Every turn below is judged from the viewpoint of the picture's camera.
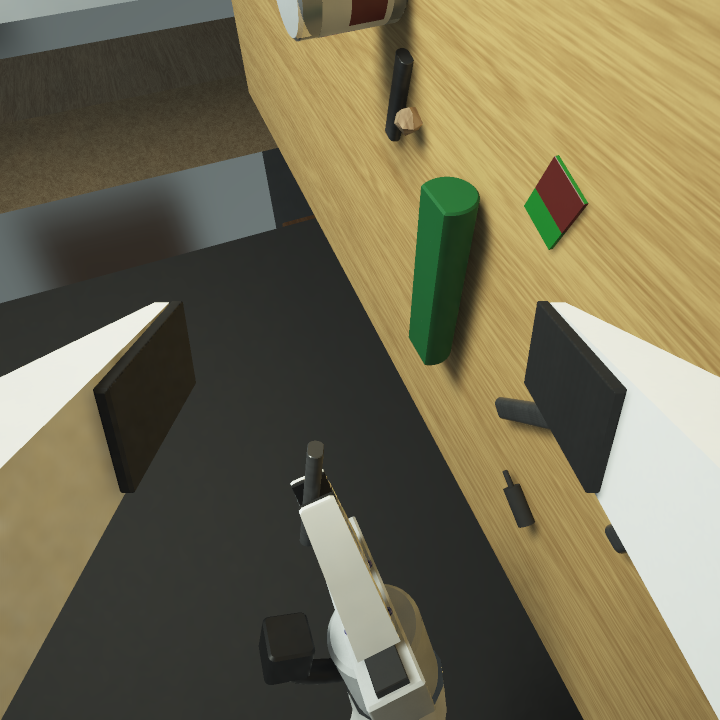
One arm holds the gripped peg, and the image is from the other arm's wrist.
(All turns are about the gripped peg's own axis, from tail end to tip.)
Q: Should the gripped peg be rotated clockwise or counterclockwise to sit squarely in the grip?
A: counterclockwise
